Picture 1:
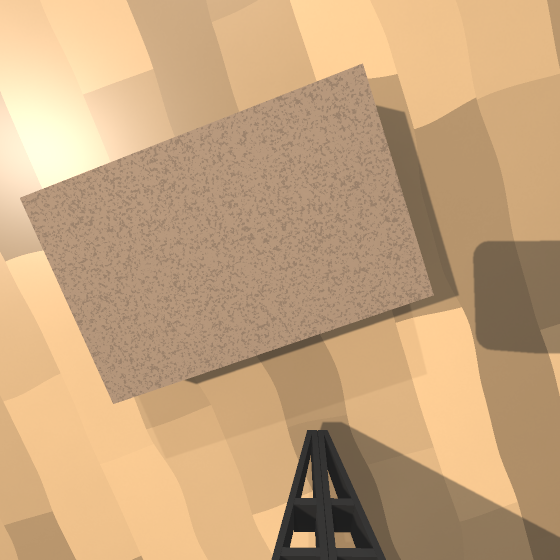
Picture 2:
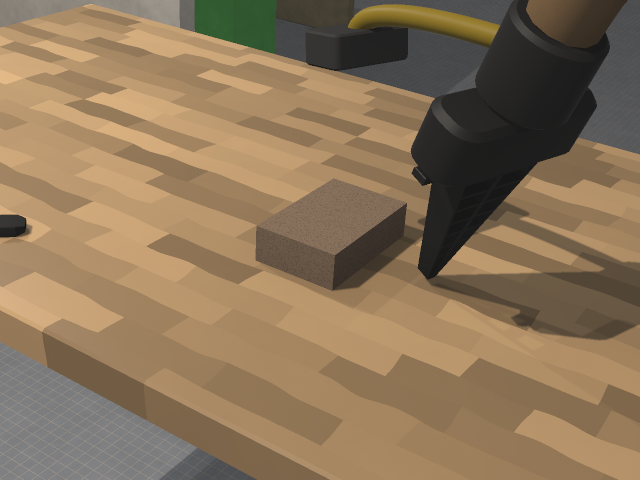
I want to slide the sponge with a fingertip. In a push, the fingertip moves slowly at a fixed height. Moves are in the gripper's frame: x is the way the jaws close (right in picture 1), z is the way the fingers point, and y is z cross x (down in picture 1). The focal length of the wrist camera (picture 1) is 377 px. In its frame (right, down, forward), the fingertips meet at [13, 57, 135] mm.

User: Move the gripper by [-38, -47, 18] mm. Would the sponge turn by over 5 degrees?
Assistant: Yes.

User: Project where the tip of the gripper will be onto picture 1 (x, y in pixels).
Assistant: [205, 303]

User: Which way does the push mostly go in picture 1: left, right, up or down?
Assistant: up

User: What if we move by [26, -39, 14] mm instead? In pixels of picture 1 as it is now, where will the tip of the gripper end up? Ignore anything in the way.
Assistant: [396, 328]
